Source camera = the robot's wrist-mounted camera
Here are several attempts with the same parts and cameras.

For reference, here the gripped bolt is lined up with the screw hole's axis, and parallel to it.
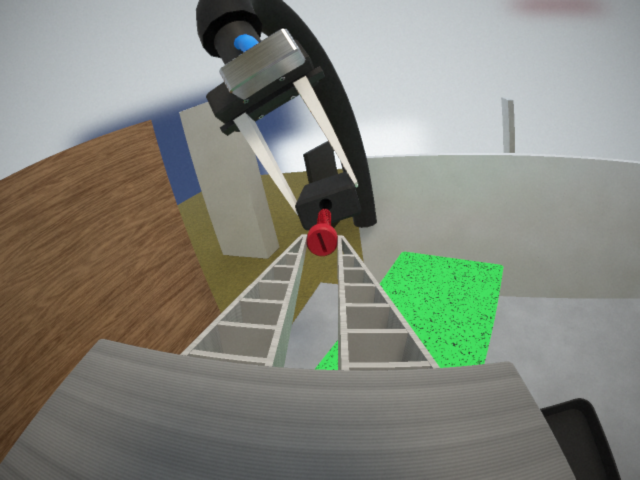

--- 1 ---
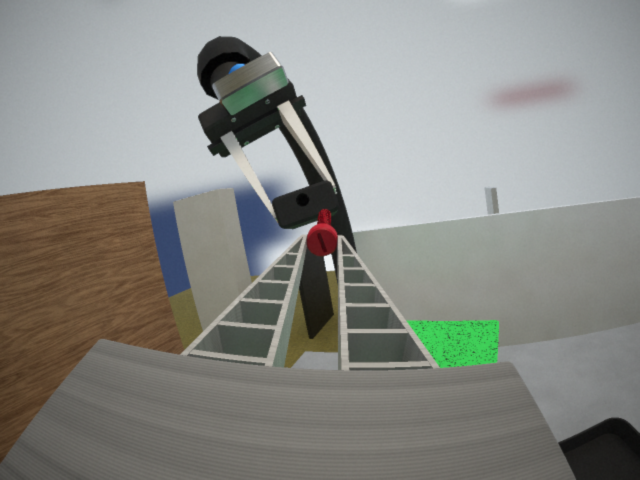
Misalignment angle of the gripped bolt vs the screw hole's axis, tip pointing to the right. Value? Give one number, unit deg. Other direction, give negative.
2

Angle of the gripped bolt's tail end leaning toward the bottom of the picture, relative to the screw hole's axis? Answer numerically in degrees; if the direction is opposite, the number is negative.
20

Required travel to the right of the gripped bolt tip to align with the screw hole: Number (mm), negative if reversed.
-15

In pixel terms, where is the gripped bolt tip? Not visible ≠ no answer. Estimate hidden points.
(324, 215)

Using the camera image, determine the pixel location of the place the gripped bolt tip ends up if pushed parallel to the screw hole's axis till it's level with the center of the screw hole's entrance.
(324, 216)

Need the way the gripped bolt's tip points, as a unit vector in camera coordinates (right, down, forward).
[0.04, -0.36, 0.93]

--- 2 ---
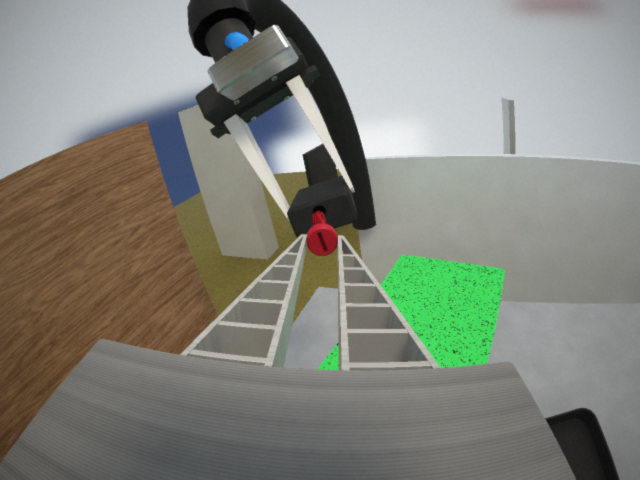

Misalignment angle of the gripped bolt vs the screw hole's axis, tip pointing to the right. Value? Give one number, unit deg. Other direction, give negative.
-5

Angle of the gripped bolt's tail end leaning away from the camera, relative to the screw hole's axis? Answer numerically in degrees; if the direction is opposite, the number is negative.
-3

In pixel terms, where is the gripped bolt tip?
(318, 217)

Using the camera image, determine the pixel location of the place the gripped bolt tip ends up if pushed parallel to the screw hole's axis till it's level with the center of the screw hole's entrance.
(319, 212)

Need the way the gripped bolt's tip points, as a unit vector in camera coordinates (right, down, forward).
[-0.05, -0.32, 0.95]
